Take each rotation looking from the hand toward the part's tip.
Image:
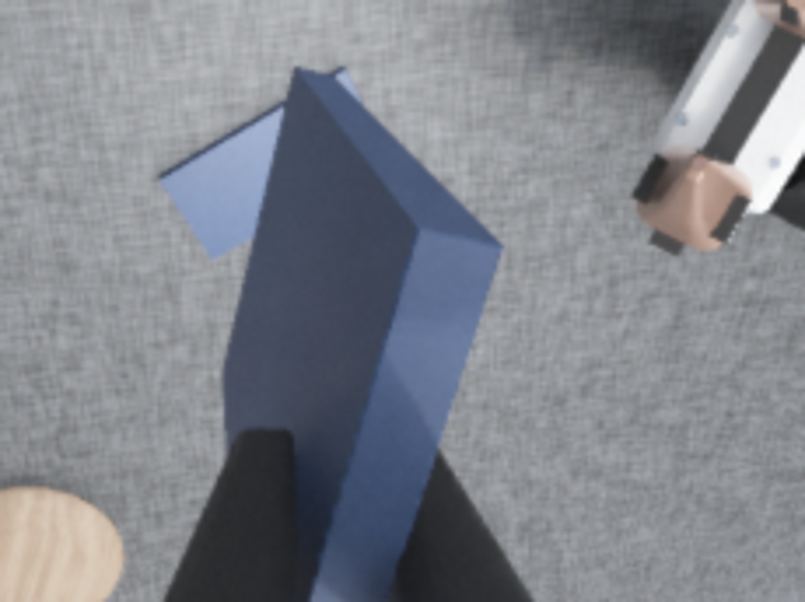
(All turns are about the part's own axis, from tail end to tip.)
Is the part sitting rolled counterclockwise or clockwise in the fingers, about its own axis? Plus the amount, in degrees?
Clockwise, 11°
